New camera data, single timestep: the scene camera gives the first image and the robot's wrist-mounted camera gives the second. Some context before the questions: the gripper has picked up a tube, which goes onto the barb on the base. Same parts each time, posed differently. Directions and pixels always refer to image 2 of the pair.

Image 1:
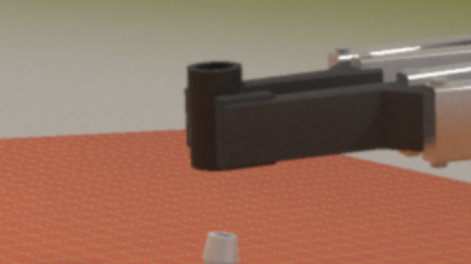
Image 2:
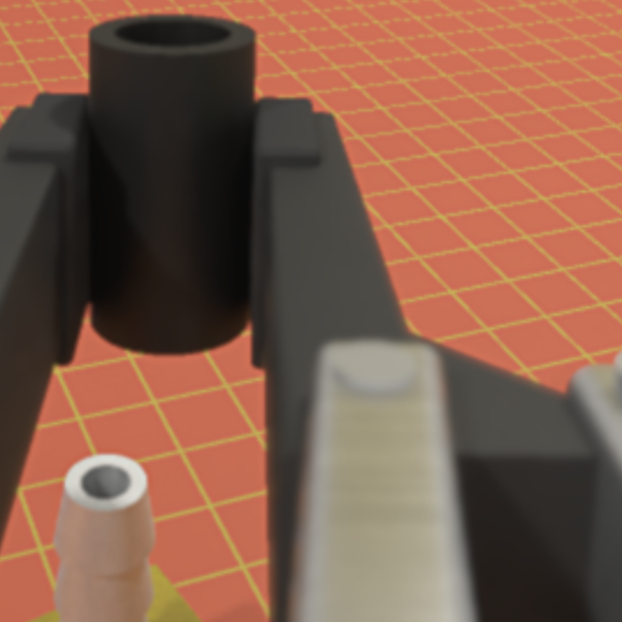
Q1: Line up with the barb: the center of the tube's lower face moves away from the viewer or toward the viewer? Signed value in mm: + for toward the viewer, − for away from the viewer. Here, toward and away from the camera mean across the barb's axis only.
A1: +0.6

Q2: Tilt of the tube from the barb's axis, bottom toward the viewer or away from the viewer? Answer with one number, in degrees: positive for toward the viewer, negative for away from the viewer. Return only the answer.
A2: +9

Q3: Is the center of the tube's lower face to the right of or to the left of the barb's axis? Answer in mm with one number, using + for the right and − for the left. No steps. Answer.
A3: +5.8
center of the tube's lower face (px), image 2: [170, 320]
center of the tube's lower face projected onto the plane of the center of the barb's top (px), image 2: [164, 477]
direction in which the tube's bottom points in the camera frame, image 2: [-0.02, 0.97, 0.22]

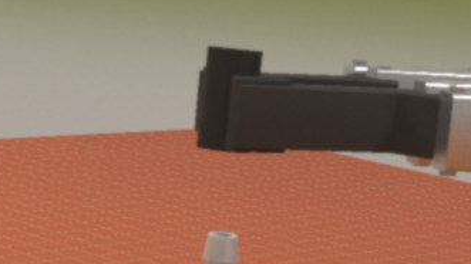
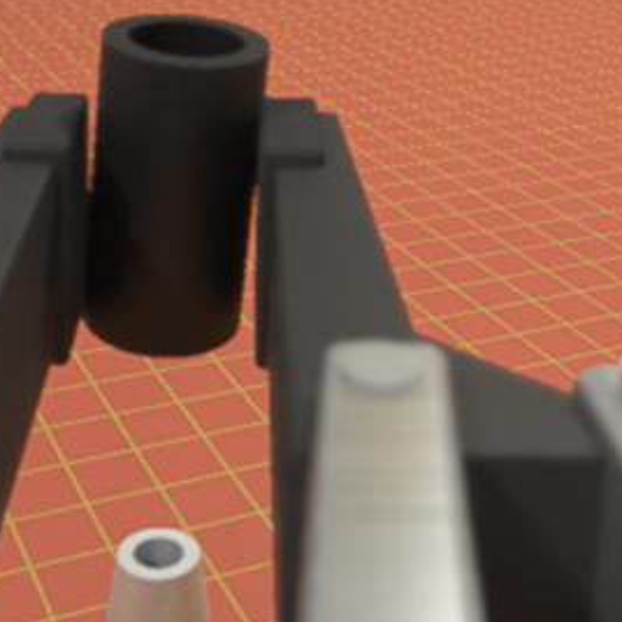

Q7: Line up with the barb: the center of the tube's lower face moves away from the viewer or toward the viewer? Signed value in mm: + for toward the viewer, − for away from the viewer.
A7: +2.2

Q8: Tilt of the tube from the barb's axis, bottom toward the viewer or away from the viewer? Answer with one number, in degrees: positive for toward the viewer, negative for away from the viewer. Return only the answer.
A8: -4

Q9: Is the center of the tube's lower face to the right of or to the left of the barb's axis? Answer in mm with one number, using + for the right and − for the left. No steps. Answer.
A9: +0.1
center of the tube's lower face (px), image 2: [161, 318]
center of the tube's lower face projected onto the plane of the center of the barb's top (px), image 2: [159, 539]
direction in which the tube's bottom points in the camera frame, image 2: [-0.10, 0.96, 0.28]

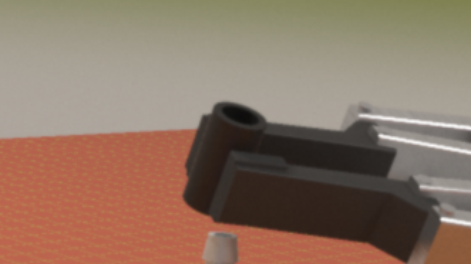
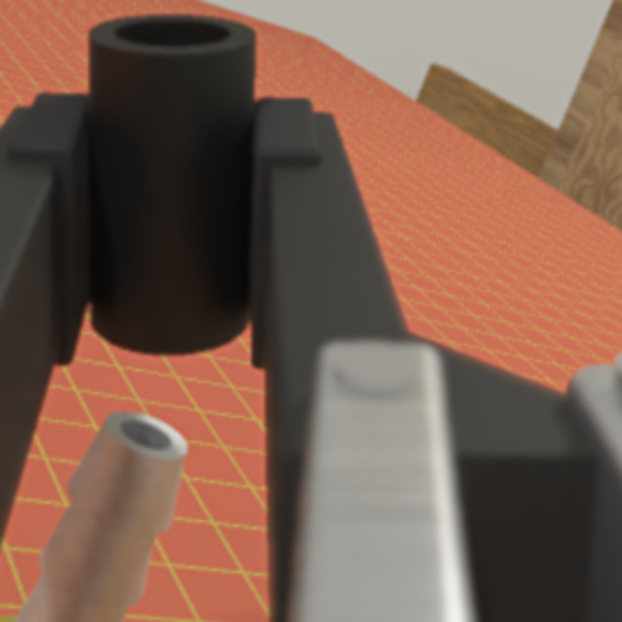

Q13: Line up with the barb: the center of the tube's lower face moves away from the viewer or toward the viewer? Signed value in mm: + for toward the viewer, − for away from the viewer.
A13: +5.5

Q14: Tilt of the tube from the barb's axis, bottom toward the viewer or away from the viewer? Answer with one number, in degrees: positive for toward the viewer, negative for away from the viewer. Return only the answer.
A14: -8

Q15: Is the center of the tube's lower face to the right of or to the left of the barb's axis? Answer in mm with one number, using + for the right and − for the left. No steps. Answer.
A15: -1.8
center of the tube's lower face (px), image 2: [170, 320]
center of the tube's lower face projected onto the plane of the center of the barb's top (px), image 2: [137, 404]
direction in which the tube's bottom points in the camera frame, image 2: [-0.02, 0.97, 0.22]
